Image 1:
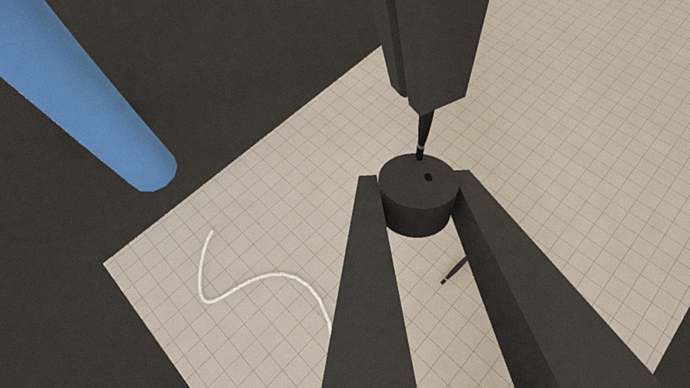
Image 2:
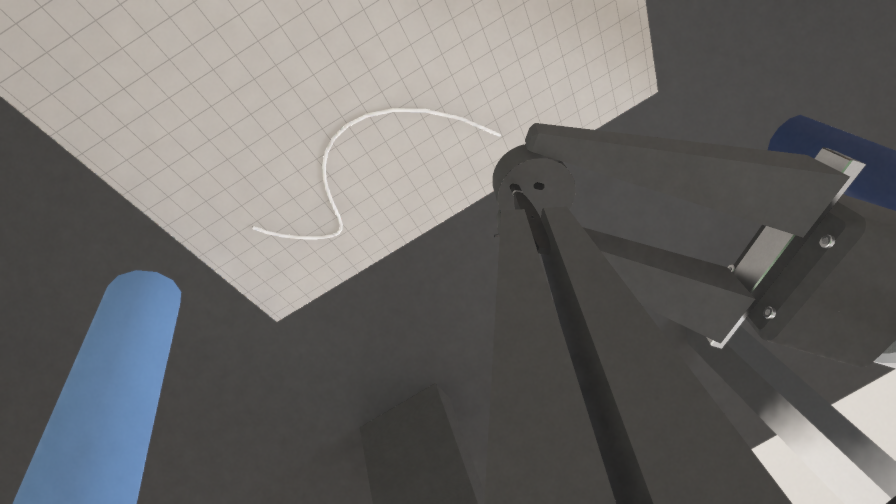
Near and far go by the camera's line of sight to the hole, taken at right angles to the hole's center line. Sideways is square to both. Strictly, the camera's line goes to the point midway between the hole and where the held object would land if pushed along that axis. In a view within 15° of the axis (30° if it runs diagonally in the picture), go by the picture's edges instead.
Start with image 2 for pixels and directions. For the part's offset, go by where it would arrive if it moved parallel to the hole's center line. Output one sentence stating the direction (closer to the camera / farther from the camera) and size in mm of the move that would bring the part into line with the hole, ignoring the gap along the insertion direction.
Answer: Move it 5 mm farther from the camera.
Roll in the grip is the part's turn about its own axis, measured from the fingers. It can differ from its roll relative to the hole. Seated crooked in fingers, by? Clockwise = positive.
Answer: +14°
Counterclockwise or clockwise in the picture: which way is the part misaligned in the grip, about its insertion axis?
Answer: clockwise
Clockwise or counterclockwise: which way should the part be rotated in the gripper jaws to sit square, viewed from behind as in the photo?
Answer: Counterclockwise
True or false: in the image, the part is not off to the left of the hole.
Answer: False
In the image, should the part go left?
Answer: No
